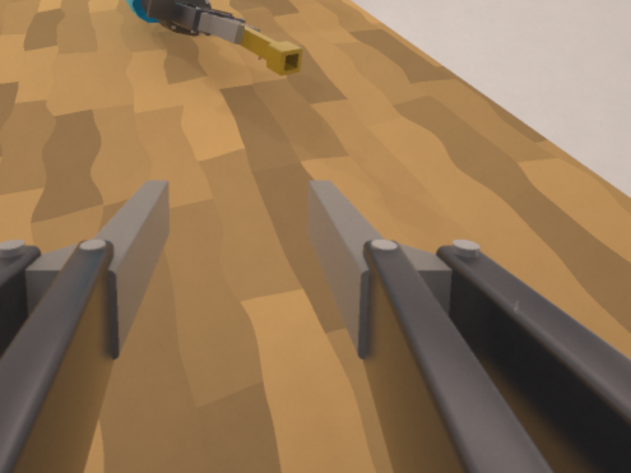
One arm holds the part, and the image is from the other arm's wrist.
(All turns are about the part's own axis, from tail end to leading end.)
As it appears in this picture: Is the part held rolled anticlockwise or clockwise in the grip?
Anticlockwise
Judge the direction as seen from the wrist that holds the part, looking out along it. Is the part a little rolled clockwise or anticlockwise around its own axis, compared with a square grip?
Clockwise
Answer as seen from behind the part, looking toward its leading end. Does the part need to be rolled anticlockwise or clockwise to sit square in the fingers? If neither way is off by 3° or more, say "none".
Anticlockwise
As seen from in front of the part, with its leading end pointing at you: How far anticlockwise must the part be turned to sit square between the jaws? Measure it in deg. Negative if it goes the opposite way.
-16.6
